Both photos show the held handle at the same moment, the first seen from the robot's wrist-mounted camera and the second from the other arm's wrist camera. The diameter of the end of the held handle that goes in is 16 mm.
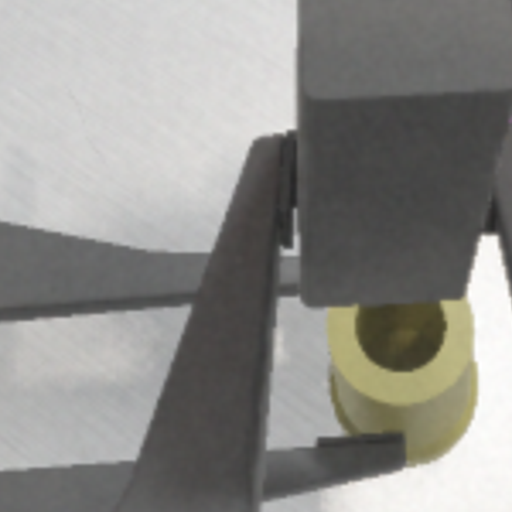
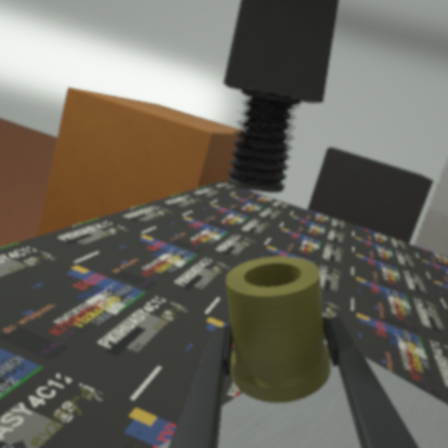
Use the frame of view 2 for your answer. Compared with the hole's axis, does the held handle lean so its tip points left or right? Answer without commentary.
Left

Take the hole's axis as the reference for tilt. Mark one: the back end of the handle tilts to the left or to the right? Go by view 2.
right

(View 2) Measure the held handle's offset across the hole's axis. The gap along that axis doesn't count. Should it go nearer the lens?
No

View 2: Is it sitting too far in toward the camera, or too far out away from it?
Too far in toward the camera

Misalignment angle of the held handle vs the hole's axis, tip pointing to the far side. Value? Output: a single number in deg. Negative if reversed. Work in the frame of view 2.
-2

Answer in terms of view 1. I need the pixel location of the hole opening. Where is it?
(400, 324)

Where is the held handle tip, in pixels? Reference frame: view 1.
(375, 245)

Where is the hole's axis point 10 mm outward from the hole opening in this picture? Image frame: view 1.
(399, 301)

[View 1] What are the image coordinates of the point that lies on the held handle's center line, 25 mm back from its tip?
(379, 214)

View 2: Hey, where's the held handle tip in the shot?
(255, 185)

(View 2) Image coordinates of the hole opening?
(272, 274)

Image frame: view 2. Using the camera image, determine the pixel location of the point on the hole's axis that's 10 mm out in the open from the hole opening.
(269, 241)

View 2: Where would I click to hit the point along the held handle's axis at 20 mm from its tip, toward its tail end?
(269, 109)

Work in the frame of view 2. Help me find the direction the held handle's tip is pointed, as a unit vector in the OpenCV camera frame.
[-0.18, 0.96, 0.20]

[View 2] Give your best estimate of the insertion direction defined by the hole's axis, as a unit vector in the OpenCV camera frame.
[0.09, 0.96, 0.25]

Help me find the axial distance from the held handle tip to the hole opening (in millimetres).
27

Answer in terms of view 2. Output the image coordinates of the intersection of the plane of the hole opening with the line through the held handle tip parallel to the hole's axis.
(264, 279)

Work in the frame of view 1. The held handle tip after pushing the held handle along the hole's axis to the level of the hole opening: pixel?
(381, 311)
